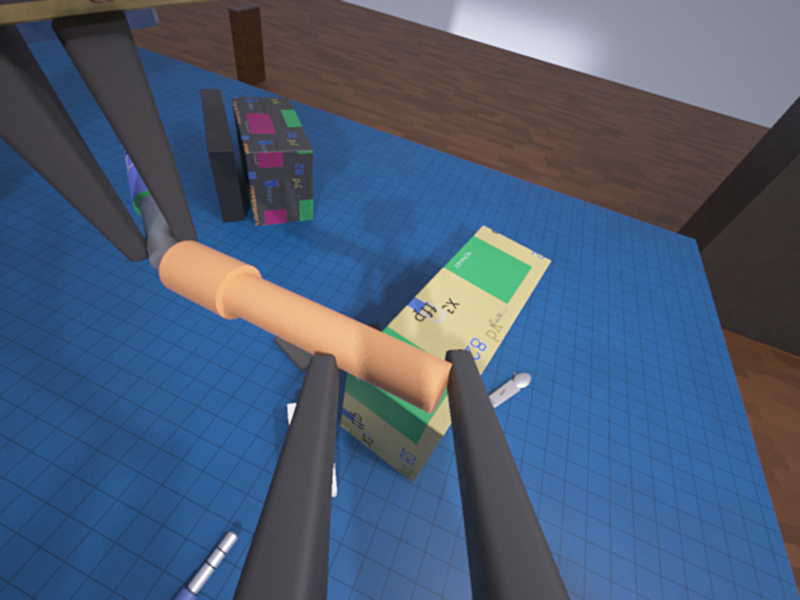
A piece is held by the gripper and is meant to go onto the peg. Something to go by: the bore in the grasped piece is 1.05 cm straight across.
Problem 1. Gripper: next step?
Tilt the piece's rear end 29.6° left and 7.9° away from the camera, pivoting on its leading end. Move the piece 5 mm left and 4 mm away from the camera. Then slide it straight on.

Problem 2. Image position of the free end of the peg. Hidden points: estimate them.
[167, 260]

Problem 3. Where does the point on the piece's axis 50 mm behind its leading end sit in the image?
[307, 324]

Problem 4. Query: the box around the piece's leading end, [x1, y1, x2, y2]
[158, 240, 208, 290]

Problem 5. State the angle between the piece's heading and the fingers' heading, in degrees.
58.4°

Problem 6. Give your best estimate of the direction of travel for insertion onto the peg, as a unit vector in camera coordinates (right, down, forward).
[-0.50, -0.64, 0.59]

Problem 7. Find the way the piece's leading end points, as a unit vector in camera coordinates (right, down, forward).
[-0.87, -0.35, 0.35]

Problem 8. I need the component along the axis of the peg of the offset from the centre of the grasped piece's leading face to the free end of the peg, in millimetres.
10 mm

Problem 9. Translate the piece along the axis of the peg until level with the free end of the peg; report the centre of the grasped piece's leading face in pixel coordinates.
[180, 249]

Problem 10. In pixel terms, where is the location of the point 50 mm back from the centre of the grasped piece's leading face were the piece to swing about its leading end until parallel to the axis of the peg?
[219, 387]
